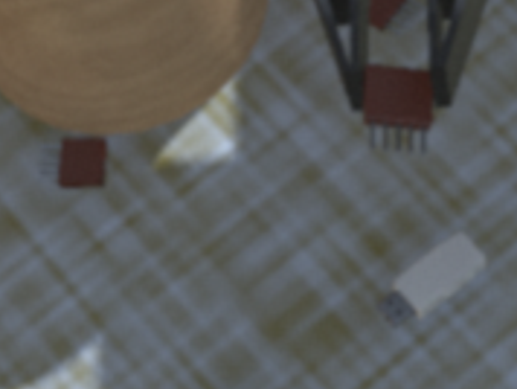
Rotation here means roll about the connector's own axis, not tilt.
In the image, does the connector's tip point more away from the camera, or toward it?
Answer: Toward
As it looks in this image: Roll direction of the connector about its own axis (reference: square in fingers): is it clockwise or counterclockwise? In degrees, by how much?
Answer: Clockwise, 18 deg
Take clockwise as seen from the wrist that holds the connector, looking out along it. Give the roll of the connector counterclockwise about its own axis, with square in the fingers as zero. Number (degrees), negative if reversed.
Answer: 18
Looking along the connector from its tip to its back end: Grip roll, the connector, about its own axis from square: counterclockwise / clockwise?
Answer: Clockwise
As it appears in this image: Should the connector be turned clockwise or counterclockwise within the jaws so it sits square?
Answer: Counterclockwise
